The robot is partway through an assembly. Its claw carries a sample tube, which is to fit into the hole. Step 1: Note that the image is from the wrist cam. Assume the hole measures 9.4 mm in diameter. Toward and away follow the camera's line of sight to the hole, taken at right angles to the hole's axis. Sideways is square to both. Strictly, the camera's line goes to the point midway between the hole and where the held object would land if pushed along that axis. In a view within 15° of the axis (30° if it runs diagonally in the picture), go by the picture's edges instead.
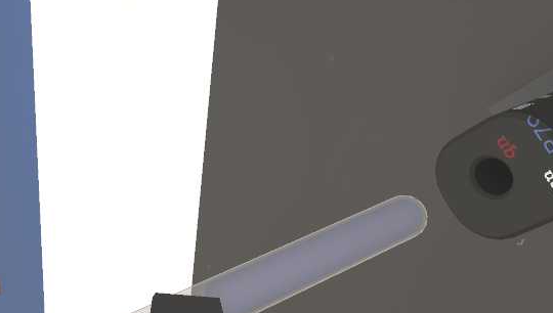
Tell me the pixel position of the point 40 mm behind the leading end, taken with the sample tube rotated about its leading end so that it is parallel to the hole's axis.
x=288, y=274
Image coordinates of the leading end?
x=419, y=209
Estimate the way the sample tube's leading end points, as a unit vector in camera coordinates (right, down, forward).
[0.86, -0.26, 0.43]
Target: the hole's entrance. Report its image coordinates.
x=491, y=177
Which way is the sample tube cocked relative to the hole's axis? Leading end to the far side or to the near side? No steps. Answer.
near side
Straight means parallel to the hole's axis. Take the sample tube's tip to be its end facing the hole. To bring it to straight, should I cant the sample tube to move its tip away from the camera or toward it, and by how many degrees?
Tip away from the camera, 11°
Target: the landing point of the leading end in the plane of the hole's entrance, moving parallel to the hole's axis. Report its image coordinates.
x=497, y=171
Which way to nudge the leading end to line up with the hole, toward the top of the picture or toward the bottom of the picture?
down
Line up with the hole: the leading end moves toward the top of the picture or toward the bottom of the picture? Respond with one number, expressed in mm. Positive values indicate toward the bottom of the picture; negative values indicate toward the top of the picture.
0.7
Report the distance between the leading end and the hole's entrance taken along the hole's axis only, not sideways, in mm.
32.7 mm
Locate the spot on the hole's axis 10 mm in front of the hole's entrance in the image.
x=469, y=188
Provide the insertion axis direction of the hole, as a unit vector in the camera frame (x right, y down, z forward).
[0.78, -0.19, 0.60]
